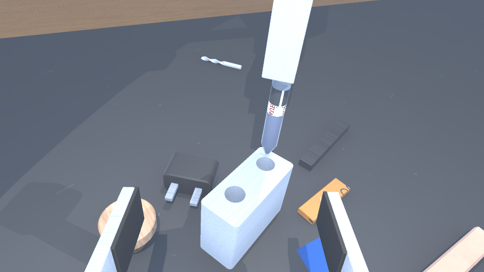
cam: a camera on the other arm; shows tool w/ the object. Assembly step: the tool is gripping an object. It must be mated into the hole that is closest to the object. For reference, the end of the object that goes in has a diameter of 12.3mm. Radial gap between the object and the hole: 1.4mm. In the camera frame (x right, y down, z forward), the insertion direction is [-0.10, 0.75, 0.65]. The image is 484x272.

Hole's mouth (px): [265, 163]
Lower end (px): [267, 153]
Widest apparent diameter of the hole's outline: 19 px
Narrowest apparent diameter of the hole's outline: 13 px
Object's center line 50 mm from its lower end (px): [277, 102]
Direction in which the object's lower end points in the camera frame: [-0.09, 0.74, 0.67]
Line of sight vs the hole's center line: 45°
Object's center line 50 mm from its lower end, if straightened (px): [277, 101]
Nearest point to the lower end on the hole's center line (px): [266, 157]
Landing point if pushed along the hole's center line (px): [265, 159]

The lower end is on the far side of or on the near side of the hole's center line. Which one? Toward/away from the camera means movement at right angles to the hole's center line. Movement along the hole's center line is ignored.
Far side
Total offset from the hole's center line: 4.5 mm
